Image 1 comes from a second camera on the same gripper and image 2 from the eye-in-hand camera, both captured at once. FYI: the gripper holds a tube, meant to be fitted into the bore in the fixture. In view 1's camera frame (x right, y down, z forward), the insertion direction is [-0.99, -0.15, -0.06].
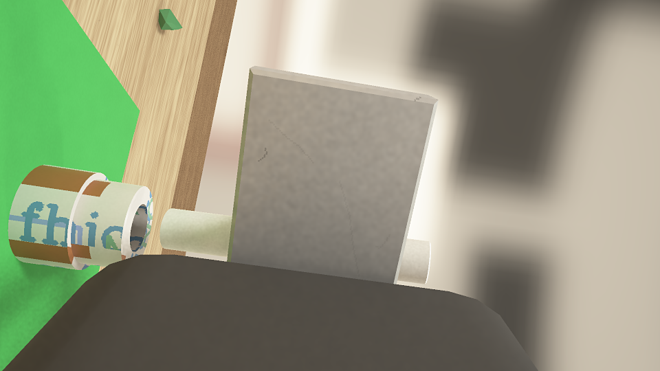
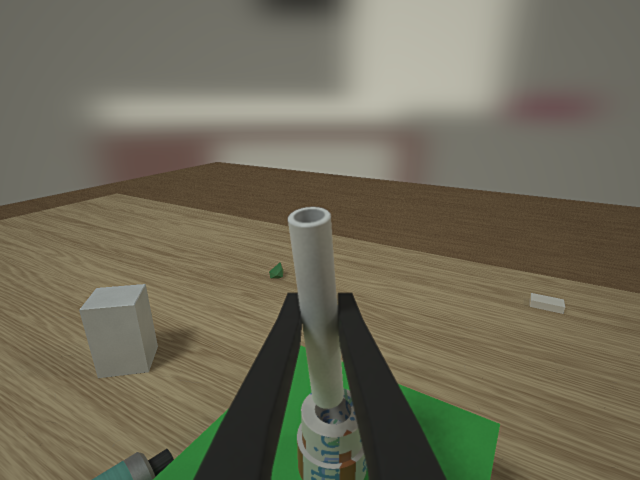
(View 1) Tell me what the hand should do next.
Swing the tube's back end 9° away from the camera, pivoting on its leading end. Move the tube 1 mm down in the image and 3 mm away from the camera. Then push it straight in.
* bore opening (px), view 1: [139, 227]
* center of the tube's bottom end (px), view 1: [169, 228]
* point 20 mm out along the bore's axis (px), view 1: [204, 237]
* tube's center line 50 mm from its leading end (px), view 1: [332, 250]
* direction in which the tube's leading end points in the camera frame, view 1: [-0.99, -0.12, 0.10]
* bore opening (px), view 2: [333, 409]
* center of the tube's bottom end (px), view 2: [327, 394]
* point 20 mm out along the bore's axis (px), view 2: [333, 369]
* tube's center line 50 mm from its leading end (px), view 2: [317, 292]
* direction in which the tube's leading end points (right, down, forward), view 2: [0.08, 0.87, 0.49]
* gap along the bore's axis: 10 mm
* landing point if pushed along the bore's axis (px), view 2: [327, 413]
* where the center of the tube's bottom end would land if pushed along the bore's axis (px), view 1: [137, 223]
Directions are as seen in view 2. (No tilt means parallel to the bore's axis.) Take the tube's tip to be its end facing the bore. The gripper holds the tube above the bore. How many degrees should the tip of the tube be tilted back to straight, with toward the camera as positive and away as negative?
+9°
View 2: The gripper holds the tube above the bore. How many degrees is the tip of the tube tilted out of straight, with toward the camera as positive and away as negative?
-9°
